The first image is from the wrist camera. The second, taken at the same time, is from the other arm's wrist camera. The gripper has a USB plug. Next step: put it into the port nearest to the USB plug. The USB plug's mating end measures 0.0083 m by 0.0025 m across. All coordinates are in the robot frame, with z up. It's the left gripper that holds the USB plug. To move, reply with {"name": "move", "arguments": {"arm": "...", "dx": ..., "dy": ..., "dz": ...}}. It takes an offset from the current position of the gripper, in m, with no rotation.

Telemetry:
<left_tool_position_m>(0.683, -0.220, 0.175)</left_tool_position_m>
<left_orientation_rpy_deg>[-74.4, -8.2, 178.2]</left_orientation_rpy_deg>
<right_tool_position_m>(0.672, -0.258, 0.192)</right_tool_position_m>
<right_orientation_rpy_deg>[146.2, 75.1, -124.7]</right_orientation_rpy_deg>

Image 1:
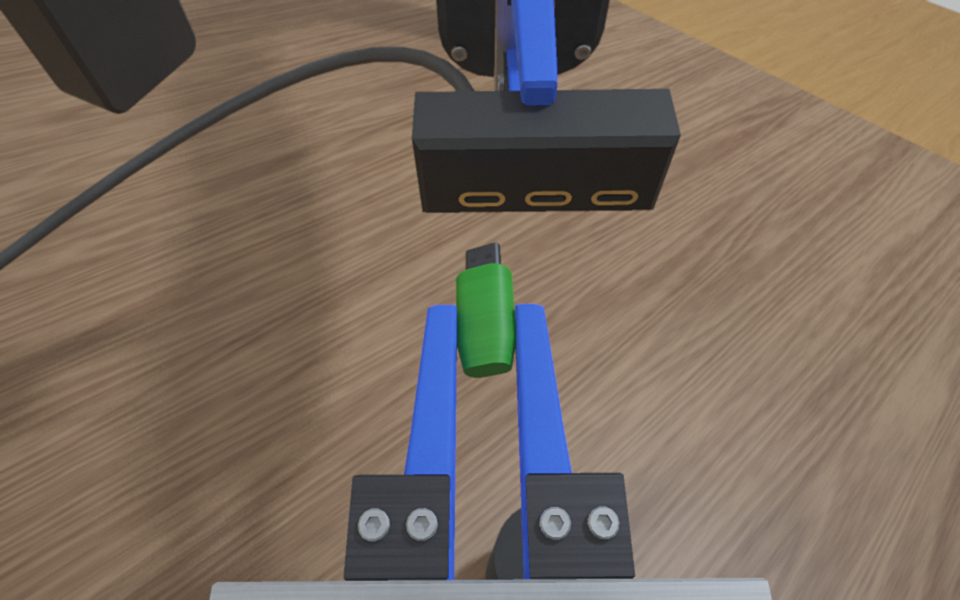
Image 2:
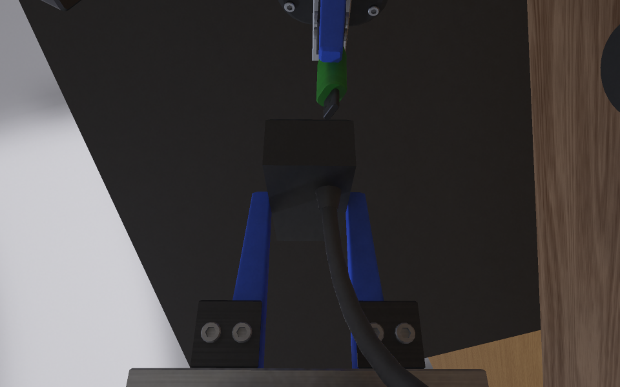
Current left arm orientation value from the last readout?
[-74.4, -8.2, 178.2]

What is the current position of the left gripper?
(0.683, -0.220, 0.175)
